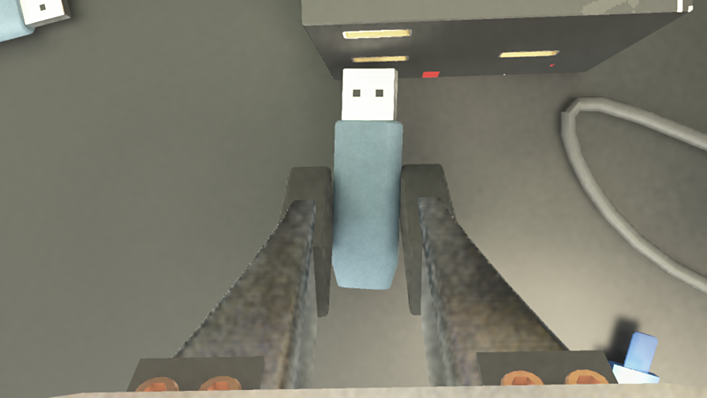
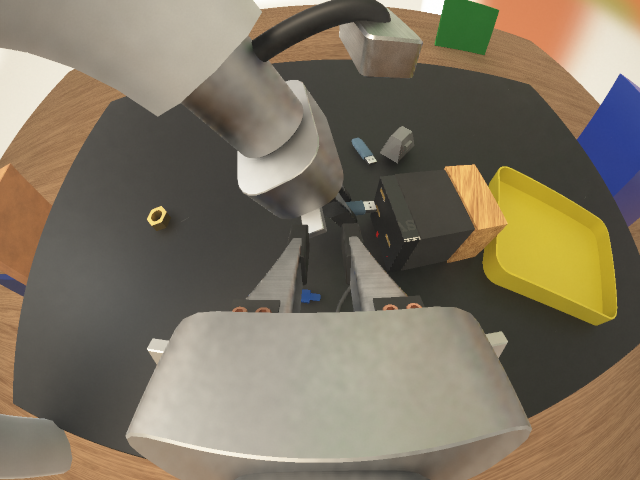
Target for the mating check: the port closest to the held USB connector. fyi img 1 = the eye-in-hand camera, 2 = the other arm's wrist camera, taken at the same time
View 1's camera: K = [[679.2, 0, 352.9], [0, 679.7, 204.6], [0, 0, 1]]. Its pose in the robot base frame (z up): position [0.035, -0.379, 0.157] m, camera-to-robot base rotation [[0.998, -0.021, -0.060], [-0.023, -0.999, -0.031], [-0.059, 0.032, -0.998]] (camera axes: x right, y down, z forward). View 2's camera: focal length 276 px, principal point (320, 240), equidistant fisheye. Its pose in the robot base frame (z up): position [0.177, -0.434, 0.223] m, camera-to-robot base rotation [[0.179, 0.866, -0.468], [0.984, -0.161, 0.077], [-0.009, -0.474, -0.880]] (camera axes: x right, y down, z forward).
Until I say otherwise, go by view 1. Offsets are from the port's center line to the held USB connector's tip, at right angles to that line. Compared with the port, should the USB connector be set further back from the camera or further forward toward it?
Further back
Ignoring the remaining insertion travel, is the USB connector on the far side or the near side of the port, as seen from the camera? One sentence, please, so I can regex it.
It is on the near side.
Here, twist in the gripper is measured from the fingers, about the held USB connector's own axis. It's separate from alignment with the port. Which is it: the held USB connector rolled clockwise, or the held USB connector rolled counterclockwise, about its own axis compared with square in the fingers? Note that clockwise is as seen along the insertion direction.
counterclockwise
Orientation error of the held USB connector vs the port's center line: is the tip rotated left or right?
right
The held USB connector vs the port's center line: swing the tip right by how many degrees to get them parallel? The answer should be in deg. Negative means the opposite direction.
-3
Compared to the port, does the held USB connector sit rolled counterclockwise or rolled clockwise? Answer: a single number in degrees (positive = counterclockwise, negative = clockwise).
10
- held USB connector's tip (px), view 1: (370, 69)
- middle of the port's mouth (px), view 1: (380, 59)
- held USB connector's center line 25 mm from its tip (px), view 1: (367, 178)
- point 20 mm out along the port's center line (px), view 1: (382, 143)
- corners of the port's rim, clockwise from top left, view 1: (353, 58), (406, 56), (406, 60), (354, 61)
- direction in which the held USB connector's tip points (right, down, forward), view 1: [0.03, -1.00, -0.03]
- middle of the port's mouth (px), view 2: (377, 210)
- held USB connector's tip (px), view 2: (375, 206)
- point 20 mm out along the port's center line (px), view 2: (359, 213)
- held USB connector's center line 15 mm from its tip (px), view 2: (360, 207)
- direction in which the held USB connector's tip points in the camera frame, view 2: [0.99, -0.12, 0.05]
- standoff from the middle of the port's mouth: 3 mm
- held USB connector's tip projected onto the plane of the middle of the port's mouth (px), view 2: (378, 205)
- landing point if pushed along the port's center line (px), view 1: (370, 55)
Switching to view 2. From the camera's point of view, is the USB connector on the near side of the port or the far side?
The near side.
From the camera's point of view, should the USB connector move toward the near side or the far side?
Toward the far side.
